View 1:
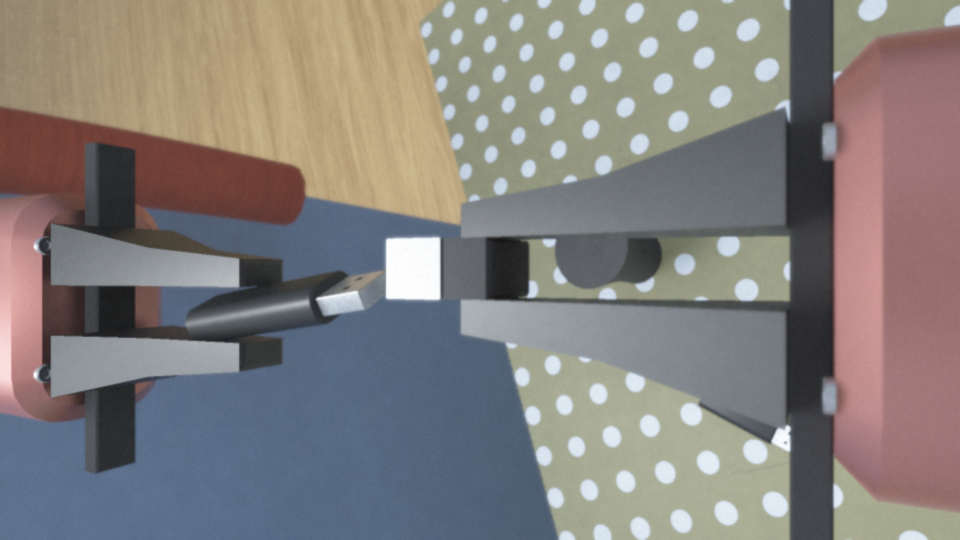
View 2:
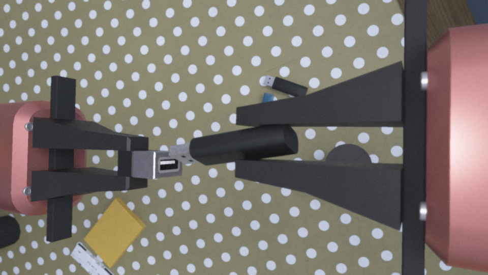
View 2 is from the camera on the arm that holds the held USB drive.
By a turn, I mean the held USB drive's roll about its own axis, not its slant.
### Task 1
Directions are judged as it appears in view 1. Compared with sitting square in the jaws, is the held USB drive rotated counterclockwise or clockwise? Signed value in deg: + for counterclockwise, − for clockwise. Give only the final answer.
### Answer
22
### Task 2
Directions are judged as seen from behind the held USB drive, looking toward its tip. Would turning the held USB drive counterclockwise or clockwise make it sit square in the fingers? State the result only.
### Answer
counterclockwise
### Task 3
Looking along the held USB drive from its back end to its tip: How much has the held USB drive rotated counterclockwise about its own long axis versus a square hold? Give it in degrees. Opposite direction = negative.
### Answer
-22
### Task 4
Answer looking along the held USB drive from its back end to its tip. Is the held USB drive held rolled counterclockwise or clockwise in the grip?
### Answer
clockwise
